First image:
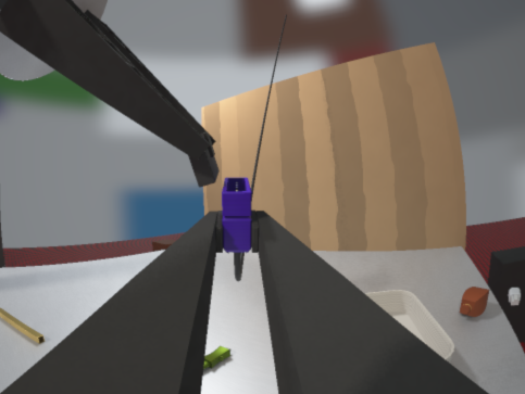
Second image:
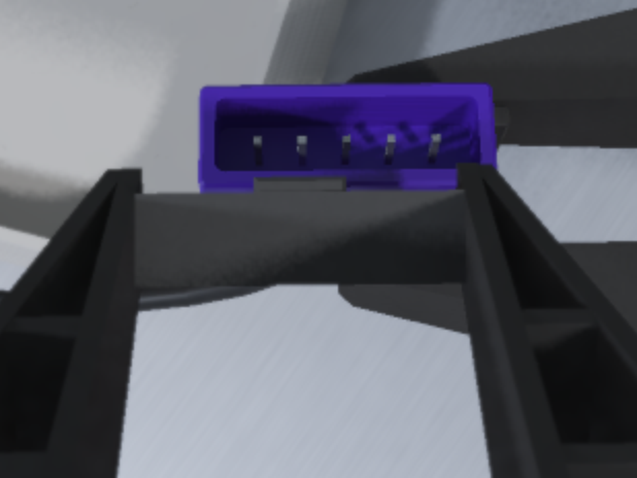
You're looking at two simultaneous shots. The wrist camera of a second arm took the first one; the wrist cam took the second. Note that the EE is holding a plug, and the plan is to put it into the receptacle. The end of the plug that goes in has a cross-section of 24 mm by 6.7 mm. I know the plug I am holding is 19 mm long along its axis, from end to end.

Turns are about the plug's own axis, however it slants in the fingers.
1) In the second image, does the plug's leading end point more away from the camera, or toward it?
Away
